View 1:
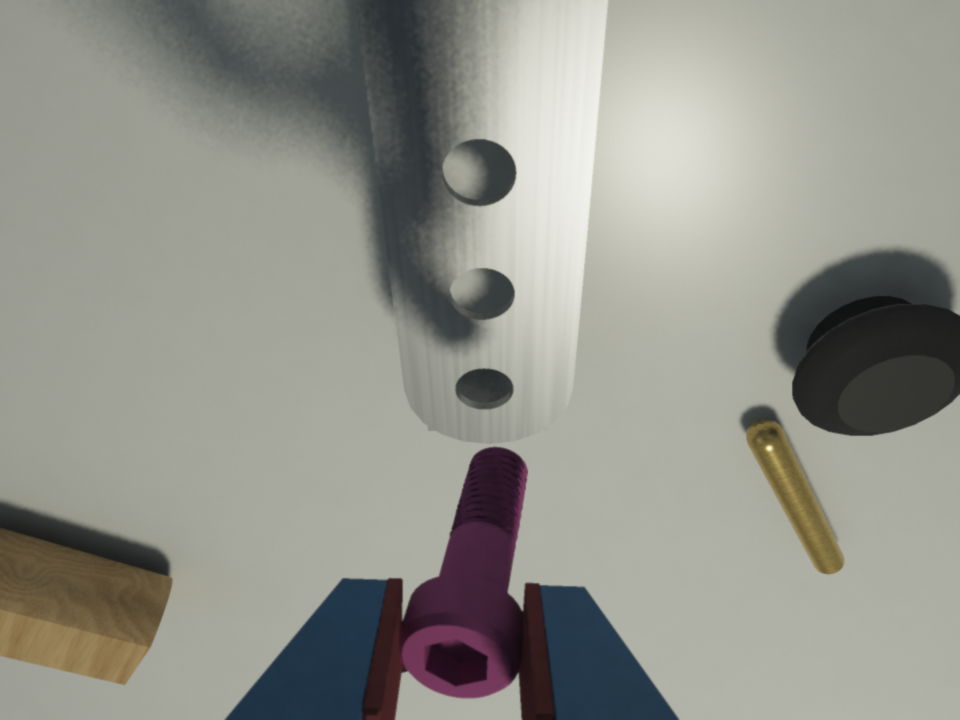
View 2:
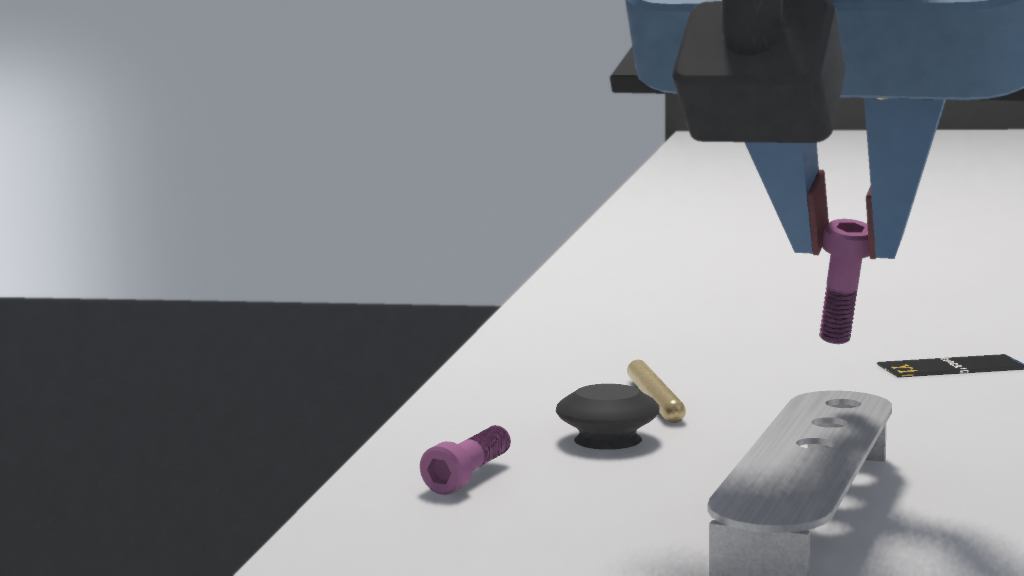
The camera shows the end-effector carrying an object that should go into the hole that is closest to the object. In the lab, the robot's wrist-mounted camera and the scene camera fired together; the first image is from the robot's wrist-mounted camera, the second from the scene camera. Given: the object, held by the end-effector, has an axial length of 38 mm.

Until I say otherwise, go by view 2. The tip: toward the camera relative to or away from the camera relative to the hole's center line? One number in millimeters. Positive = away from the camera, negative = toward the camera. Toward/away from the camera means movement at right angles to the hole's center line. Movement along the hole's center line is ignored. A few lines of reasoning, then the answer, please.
View 2: tip at (834, 337), hole at (843, 403)
View 1: tip at (498, 469), hole at (484, 389)
Let g be the gap along the axis, d the offset away from view 2's camera, and s the offset to the right in view 2
s ≈ -3.0 mm
In view 2 it looks 20.5 mm out along the axis: 0.96 g + 0.27 d = 20.5
In view 1 it looks 13.1 mm out along the axis: 0.71 g + 0.69 d + 0.13 s = 13.1
Solving: g = 22.3 mm, d = -3.4 mm
Final answer: -3.4

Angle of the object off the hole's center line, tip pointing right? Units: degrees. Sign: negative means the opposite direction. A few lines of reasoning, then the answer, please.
Tip at (834, 337)
30 mm back along its center line: (847, 250)
If it were straight, that would be at (836, 243)
The difference has a component of 11.2 px right
At about 3.32 px/mm, that's 11.2 / 3.32 = 3.4 mm
Its tail end leans asin(3.4 / 30) = 7° that way, so its tip points left
Final answer: -7

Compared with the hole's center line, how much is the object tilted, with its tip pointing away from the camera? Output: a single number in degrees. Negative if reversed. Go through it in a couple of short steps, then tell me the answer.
If it were straight, the object would be seen about 77° from end-on
It's seen about 64° from end-on
Its tail end leans 77 - 64 = 13° toward the camera, so its tip points away from the camera
Final answer: +13
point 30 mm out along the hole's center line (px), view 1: (484, 521)
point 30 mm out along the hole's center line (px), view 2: (844, 311)
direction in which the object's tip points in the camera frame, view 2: [-0.04, 0.90, 0.43]
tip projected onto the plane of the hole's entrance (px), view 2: (833, 405)
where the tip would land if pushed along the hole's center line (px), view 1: (497, 375)
